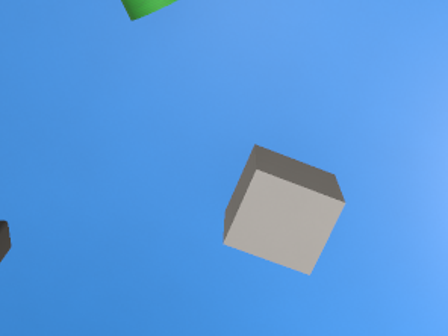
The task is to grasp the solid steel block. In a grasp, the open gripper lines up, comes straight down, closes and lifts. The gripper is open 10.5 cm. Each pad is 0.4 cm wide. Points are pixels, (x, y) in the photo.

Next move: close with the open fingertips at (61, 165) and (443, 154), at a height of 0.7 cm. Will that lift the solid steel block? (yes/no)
no
